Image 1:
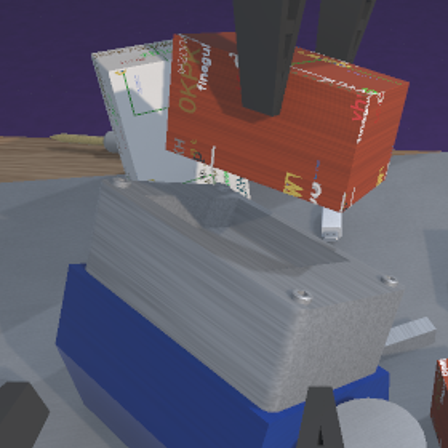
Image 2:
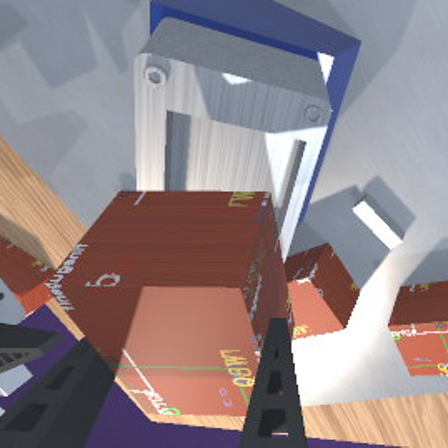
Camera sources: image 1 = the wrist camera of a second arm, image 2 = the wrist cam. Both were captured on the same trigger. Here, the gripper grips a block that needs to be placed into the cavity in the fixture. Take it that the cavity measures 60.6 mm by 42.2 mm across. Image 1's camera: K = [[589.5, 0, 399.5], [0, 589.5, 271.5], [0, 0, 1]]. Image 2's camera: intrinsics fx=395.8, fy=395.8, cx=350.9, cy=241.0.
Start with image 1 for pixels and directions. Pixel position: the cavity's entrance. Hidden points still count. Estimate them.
(249, 228)

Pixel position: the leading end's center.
(282, 165)

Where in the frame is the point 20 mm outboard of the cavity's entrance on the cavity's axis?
(264, 174)

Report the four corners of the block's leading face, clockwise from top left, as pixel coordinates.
(165, 149), (236, 128), (385, 179), (341, 213)

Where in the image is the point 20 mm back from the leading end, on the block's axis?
(292, 106)

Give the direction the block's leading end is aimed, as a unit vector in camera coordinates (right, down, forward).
[-0.24, 0.86, 0.45]

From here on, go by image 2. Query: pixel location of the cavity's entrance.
(228, 202)

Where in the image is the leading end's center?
(220, 267)

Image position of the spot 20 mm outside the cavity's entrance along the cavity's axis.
(223, 240)

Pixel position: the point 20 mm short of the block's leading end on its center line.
(201, 318)

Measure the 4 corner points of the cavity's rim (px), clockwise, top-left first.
(166, 109), (306, 141), (271, 266), (161, 254)

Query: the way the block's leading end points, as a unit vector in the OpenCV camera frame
[0.03, -0.67, 0.74]

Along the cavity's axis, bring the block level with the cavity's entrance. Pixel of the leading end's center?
(227, 216)

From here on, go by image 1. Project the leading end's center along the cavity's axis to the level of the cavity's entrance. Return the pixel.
(263, 236)

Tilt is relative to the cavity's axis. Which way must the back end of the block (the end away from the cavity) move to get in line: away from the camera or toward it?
Away from the camera

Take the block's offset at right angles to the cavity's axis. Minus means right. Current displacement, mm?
-5.1 mm

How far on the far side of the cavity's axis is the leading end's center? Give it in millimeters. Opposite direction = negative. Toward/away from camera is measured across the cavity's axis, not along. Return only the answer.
-4.2

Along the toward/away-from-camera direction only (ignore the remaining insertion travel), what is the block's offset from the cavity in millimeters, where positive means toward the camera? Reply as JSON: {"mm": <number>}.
{"mm": 4.2}

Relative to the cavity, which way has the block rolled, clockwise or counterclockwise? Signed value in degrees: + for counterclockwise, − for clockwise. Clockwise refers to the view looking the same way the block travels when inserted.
20

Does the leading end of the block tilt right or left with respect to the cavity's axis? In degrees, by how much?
6 degrees right
